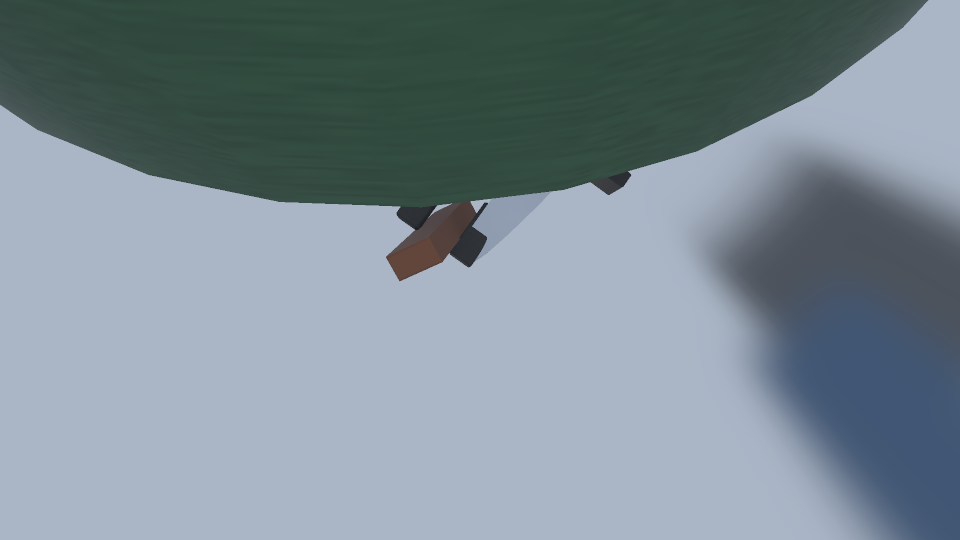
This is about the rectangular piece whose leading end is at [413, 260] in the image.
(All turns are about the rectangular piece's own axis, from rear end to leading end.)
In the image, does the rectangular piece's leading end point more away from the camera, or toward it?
Toward

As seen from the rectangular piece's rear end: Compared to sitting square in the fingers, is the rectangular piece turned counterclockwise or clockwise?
Counterclockwise

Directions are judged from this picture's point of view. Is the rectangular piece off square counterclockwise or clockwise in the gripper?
Clockwise

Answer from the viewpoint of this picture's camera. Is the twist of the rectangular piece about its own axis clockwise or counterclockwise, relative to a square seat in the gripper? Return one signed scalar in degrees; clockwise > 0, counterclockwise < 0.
28.9
